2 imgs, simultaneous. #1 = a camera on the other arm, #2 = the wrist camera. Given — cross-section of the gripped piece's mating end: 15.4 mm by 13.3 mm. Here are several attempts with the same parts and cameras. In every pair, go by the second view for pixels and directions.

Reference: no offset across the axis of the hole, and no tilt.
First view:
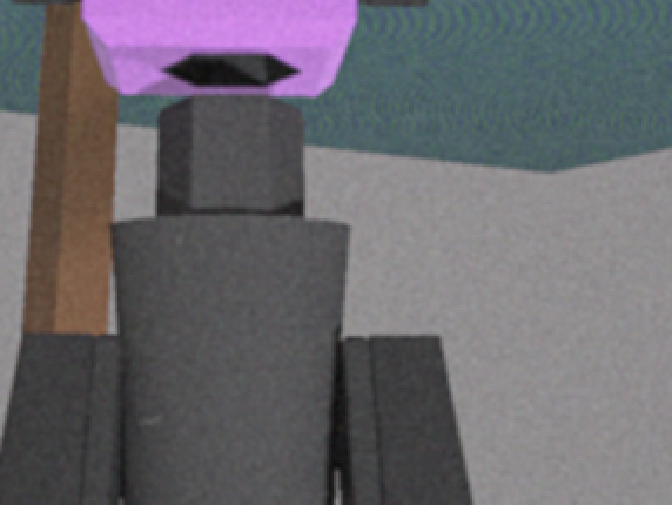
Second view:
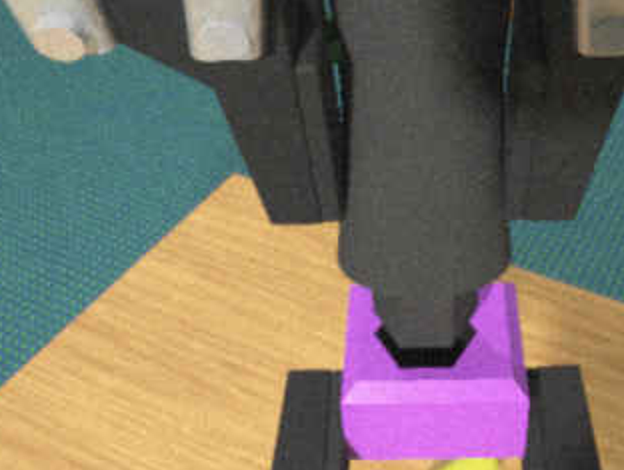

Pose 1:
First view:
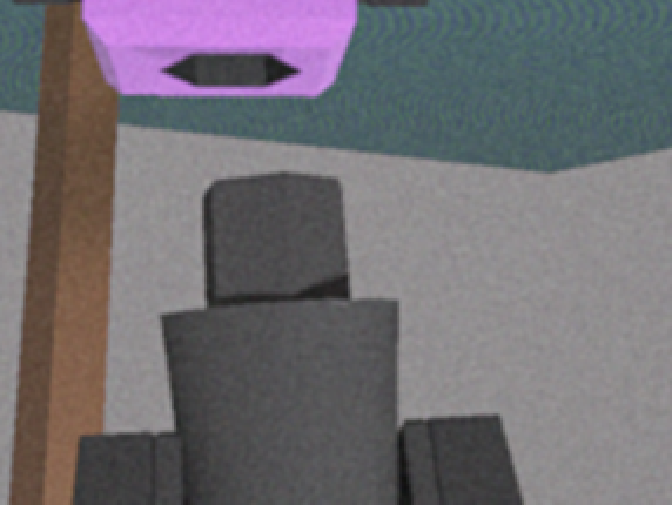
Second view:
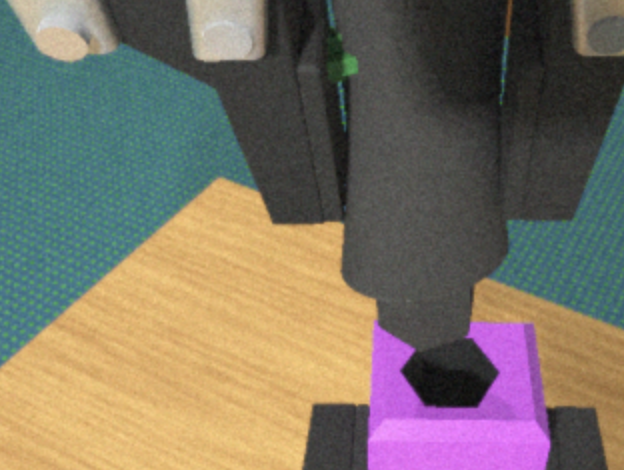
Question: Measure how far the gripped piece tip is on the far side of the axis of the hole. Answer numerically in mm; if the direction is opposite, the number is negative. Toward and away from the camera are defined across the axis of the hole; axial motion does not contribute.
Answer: 0.7
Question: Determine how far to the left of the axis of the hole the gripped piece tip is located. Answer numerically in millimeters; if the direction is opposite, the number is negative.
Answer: 4.2
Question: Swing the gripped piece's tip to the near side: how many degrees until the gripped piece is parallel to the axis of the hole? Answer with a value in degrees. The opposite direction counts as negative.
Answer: 0
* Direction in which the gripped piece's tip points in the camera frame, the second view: [0.00, 0.78, 0.63]
